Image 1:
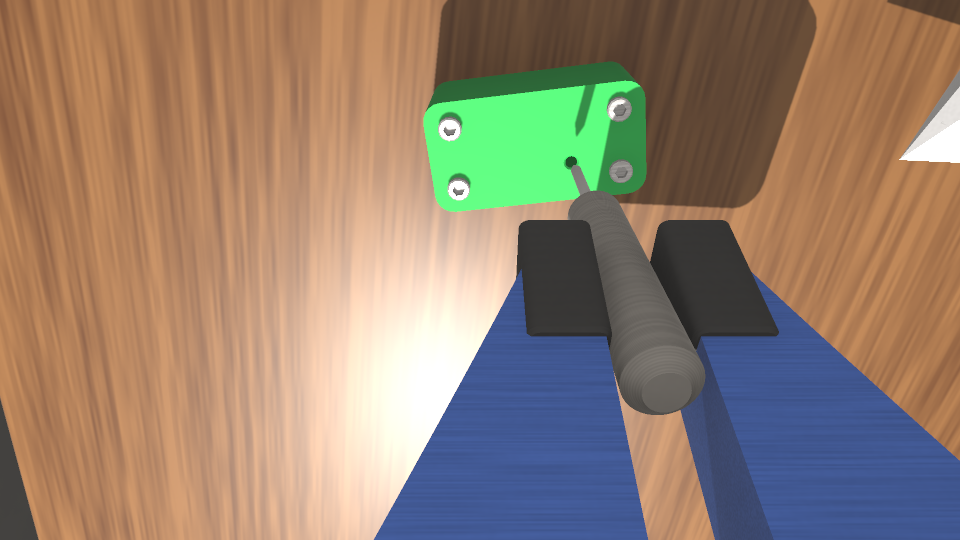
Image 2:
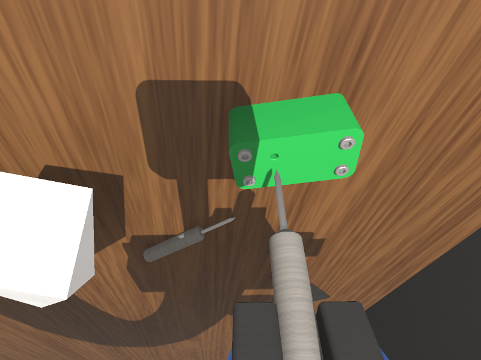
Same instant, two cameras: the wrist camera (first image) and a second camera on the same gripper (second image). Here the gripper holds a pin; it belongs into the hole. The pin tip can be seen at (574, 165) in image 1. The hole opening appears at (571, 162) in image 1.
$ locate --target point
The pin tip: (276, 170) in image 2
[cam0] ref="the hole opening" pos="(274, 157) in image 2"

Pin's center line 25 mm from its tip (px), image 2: (284, 232)
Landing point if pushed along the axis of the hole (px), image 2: (274, 159)
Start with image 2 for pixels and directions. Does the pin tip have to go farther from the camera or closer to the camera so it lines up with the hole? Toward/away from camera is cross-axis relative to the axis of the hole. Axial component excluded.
Closer
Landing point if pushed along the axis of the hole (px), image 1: (571, 157)
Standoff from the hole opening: 5.6 mm
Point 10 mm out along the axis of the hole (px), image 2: (278, 177)
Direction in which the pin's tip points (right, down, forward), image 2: [0.00, -0.74, 0.67]
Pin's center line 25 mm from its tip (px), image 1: (592, 210)
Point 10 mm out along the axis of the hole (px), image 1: (576, 177)
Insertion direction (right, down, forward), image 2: [-0.03, -0.74, 0.67]
